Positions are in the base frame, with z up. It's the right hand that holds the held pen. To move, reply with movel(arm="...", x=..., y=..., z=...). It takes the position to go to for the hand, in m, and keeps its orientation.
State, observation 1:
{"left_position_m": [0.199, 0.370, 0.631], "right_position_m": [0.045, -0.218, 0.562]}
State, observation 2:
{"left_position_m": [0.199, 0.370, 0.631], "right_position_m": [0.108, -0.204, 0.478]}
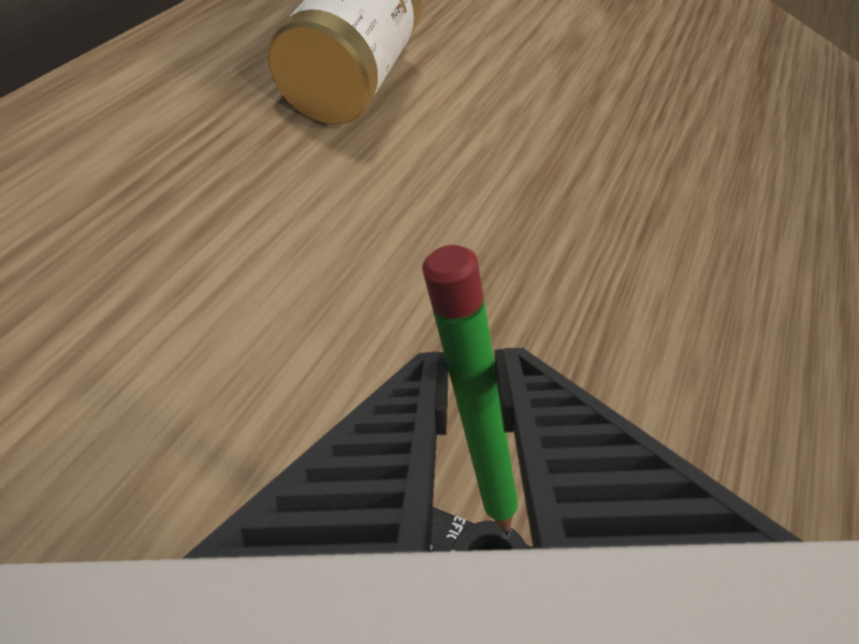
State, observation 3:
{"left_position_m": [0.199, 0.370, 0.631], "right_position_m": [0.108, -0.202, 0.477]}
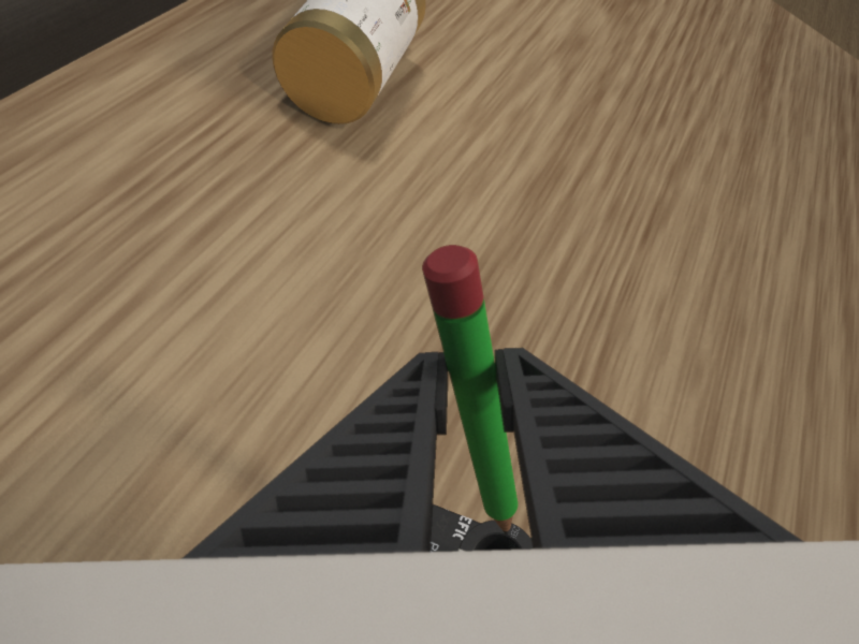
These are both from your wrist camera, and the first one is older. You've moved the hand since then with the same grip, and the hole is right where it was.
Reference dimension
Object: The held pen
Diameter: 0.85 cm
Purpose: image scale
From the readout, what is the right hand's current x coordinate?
0.108 m
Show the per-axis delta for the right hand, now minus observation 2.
[0.000, 0.002, -0.001]
